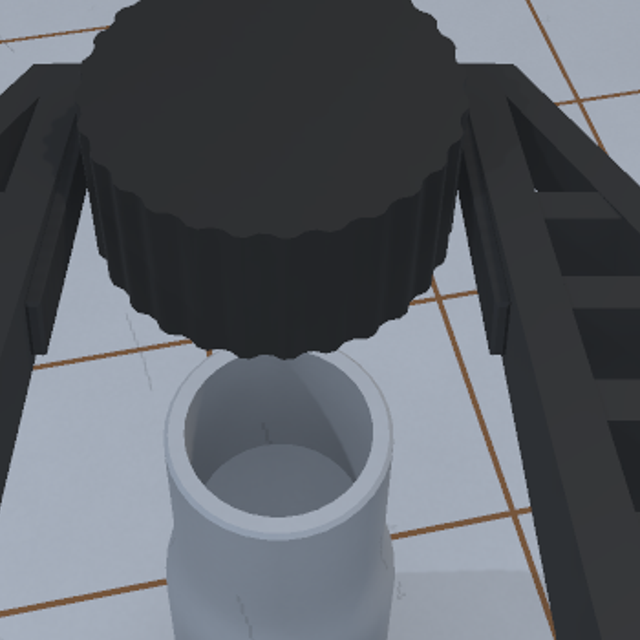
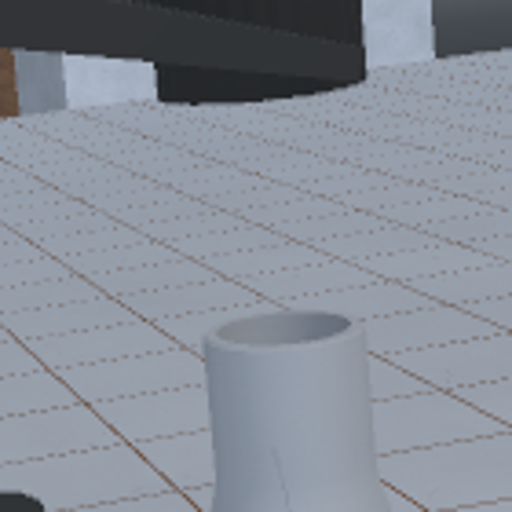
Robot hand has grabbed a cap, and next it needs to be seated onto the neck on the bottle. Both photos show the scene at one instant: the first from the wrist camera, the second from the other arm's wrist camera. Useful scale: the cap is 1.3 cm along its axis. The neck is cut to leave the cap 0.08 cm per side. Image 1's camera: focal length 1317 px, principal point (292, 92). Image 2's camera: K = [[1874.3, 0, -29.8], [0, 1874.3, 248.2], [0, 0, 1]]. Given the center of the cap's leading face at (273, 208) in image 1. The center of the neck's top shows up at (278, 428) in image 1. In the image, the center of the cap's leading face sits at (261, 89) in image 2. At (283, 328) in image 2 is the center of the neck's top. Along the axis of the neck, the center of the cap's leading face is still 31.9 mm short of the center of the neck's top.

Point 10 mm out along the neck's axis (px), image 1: (277, 368)
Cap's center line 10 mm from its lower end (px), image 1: (272, 117)
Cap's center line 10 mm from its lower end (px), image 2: (254, 11)
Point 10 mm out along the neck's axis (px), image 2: (276, 254)
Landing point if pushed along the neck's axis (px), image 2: (282, 328)
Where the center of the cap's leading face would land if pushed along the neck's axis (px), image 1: (277, 430)
